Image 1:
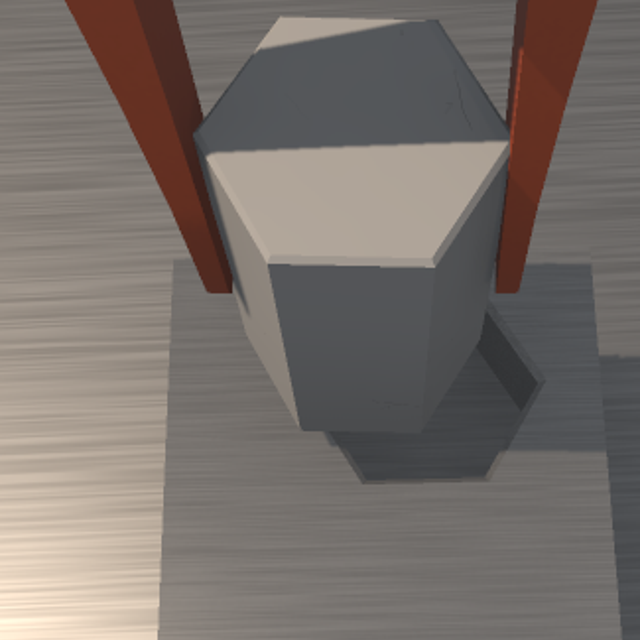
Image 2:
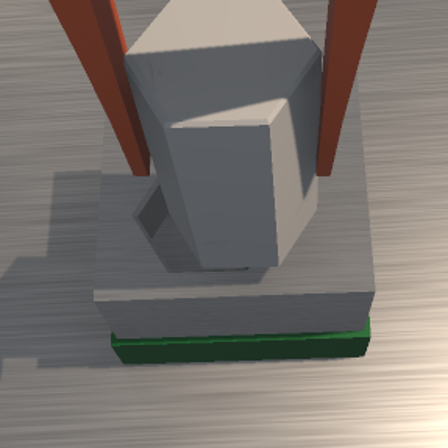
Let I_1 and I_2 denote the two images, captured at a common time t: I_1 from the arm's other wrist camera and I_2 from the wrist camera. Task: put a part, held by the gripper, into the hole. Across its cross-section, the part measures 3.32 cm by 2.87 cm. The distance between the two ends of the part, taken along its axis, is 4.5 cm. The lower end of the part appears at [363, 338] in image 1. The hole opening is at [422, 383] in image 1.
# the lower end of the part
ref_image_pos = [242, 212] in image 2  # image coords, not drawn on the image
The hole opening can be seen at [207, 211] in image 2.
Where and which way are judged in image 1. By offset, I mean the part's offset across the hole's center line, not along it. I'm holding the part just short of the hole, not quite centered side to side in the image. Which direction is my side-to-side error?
Leftward.
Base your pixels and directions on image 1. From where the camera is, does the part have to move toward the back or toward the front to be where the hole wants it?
front
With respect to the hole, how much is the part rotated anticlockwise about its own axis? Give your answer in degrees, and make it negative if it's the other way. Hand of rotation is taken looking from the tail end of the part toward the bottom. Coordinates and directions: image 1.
-2
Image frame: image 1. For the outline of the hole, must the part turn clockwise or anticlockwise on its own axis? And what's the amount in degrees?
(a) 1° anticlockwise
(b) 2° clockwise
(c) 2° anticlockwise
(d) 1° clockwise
c
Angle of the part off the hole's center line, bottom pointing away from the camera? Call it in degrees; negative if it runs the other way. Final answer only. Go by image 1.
+3
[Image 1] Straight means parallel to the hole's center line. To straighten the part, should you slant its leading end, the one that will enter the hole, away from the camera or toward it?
toward
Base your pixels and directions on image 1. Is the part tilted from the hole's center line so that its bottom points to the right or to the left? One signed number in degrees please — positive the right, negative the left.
-1
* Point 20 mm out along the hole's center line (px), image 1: [424, 311]
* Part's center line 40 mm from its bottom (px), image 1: [356, 166]
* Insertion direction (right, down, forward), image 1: [0.02, 0.28, 0.96]
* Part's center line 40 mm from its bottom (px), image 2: [223, 77]
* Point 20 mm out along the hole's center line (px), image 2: [197, 160]
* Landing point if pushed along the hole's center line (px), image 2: [244, 225]
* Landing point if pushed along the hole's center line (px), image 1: [365, 358]
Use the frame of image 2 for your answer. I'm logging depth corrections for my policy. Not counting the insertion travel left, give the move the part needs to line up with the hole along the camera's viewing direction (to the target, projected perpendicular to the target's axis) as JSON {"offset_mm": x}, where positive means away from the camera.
{"offset_mm": 5.2}
